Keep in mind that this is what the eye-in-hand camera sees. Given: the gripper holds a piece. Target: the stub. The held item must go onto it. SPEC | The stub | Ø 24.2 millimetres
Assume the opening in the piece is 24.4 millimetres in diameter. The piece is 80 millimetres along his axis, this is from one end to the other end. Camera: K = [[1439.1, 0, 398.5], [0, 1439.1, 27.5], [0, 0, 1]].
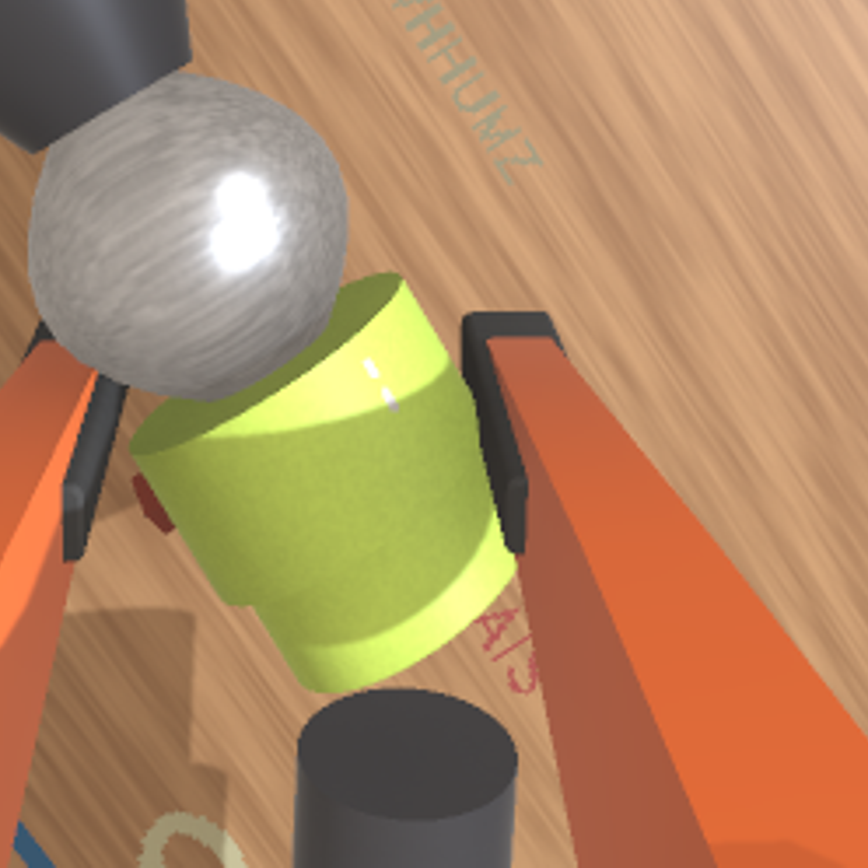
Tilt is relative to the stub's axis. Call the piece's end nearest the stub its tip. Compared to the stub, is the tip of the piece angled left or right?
Right.

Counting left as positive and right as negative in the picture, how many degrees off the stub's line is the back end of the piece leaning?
34°
